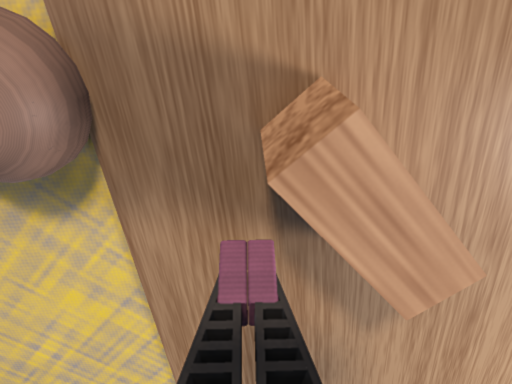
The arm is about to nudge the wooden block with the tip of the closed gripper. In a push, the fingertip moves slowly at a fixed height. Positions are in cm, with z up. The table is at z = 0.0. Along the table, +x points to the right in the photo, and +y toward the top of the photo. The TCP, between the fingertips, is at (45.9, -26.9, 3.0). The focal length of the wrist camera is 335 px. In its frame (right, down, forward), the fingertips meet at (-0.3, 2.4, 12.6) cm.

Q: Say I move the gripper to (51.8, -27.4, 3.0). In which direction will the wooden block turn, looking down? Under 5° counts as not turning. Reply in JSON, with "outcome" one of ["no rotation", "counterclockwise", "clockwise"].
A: {"outcome": "counterclockwise"}
